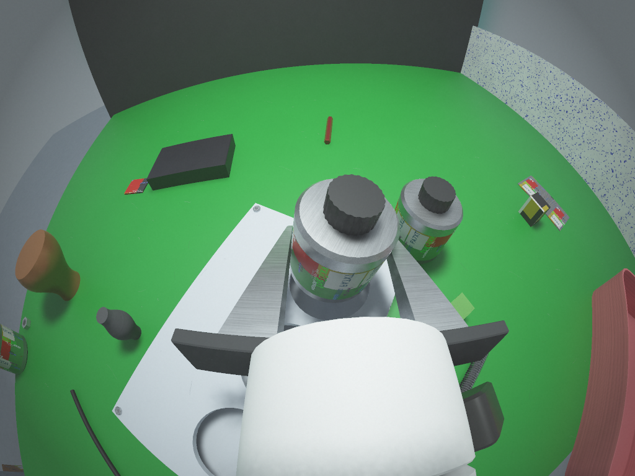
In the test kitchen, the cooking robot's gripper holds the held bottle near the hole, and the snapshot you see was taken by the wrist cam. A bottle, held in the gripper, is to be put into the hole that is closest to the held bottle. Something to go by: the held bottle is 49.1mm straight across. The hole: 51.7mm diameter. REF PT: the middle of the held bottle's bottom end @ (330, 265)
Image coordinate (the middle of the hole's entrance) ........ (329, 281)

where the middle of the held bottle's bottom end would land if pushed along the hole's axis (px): (329, 274)

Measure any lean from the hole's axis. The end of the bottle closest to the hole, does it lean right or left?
It leans left.

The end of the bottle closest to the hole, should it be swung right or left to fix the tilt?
It should be swung right.
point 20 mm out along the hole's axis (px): (331, 266)
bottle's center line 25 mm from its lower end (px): (338, 243)
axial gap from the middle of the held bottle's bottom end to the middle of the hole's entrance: 12.2 mm

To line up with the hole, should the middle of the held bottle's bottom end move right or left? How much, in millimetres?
0.8 mm right
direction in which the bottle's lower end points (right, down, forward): [-0.14, 0.56, 0.82]
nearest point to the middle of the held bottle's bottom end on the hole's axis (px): (330, 272)
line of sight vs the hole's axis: 25°
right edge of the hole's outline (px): (370, 285)

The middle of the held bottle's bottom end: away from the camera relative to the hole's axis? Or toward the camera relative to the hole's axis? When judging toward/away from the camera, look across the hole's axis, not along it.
away

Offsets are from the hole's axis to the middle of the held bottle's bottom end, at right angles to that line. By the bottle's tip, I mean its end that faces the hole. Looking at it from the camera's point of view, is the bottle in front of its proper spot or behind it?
behind
